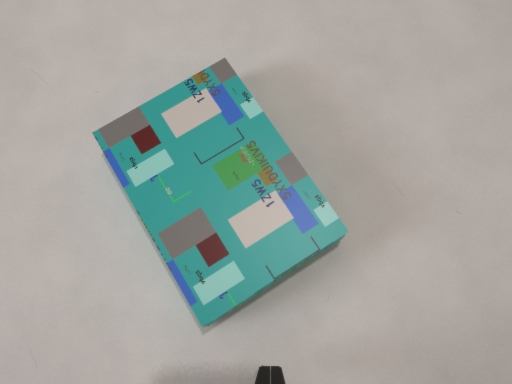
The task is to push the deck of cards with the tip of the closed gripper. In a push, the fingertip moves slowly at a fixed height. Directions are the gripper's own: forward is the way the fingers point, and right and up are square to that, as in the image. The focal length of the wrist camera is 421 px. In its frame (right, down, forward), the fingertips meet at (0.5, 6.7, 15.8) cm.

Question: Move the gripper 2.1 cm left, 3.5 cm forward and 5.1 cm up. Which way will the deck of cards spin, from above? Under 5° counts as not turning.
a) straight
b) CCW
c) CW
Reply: a

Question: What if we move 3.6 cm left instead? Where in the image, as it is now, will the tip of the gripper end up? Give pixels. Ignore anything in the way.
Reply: (176, 368)

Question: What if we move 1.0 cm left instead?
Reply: (243, 370)
